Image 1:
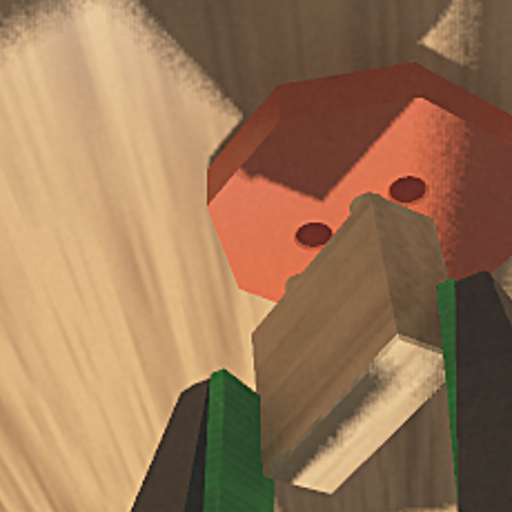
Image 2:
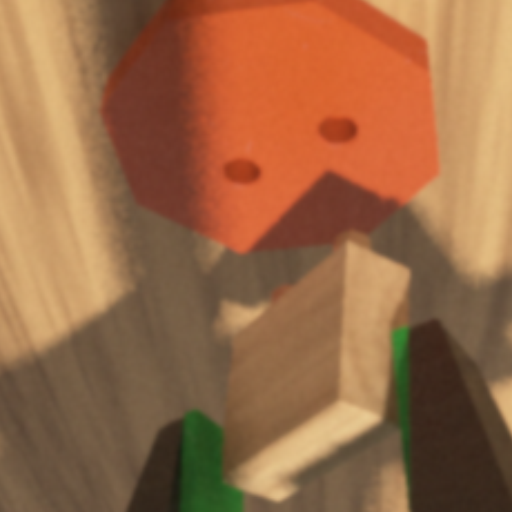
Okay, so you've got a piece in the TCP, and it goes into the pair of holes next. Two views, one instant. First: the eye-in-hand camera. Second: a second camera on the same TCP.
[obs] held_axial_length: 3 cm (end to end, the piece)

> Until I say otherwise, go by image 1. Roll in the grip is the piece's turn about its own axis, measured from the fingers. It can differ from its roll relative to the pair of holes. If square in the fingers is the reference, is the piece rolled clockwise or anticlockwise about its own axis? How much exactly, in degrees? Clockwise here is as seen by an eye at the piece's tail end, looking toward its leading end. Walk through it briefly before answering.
Across its leading end, its midline runs from (318, 238) to (348, 250)
Square in the fingers, that would run from (324, 234) to (343, 254)
So it's rolled about 25° anticlockwise
=> anticlockwise, 25°
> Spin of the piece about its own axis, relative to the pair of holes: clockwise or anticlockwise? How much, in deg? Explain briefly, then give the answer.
Across its leading end, its midline runs from (318, 238) to (348, 250)
Matched to the pair of holes, that would run from (324, 234) to (343, 254)
So it's rolled about 24° anticlockwise
=> anticlockwise, 24°
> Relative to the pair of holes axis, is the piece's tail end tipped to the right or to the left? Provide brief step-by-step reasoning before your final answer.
Leading end at (333, 244)
30 mm back along its center line: (362, 421)
If it were straight, that would be at (352, 432)
The difference has a component of 11.3 px to the right
At about 8.47 px/mm, that's 11.3 / 8.47 = 1.3 mm
Its tail end leans asin(1.3 / 30) = 2° that way, so its leading end points to the left
=> right
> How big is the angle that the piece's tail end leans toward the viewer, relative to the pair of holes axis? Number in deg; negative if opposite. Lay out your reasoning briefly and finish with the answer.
Leading end at (333, 244)
30 mm back along its center line: (362, 421)
If it were straight, that would be at (352, 432)
The difference has a component of 9.0 px toward the viewer
At about 4.56 px/mm, that's 9.0 / 4.56 = 2.0 mm
Its tail end leans asin(2.0 / 30) = 4° that way, so its leading end points away from the viewer
=> 4
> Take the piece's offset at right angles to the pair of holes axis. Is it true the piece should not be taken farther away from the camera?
No
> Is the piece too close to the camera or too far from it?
Too close
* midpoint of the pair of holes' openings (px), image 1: (360, 214)
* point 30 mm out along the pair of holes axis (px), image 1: (380, 378)
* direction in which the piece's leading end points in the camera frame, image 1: [-0.16, -0.73, 0.66]
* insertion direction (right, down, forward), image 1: [-0.12, -0.78, 0.61]
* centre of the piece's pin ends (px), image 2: (319, 267)
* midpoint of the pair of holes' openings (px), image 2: (288, 153)
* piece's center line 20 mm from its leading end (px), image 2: (310, 388)
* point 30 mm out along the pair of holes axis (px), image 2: (279, 316)
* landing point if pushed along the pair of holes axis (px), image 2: (321, 197)
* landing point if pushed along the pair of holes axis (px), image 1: (326, 171)
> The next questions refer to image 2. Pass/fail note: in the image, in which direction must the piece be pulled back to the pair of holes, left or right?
Left
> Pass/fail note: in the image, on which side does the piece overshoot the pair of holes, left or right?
Right
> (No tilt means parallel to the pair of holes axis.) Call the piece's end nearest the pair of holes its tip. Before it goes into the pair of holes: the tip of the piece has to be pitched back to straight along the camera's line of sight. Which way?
Away from the lens
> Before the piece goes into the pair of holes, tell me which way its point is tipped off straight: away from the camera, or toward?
Toward
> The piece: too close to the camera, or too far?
Too far
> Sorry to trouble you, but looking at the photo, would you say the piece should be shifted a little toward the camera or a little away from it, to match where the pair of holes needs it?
toward
